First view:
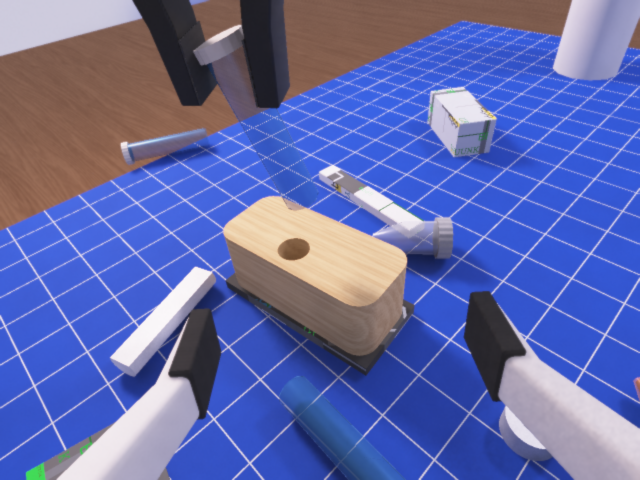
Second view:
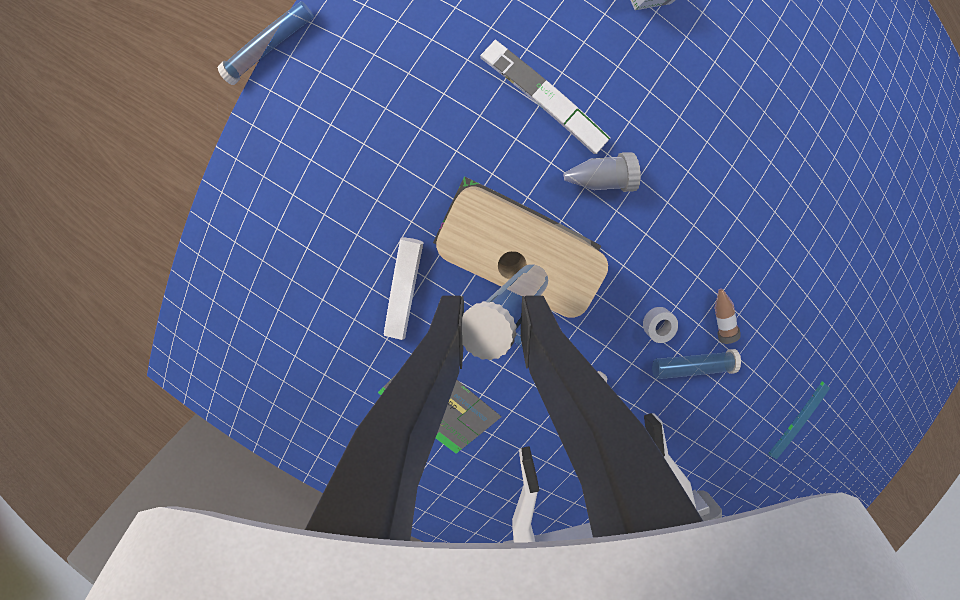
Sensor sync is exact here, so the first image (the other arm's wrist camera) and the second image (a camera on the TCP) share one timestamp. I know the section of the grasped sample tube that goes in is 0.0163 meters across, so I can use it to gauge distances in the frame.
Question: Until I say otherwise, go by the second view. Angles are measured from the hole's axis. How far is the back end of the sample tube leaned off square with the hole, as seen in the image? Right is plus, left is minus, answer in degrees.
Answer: -19.6°
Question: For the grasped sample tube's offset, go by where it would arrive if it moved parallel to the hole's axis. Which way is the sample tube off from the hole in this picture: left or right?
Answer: right
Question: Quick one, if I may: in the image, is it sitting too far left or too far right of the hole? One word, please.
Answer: right
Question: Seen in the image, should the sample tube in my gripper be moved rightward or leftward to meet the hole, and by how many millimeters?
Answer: Leftward, 8 mm
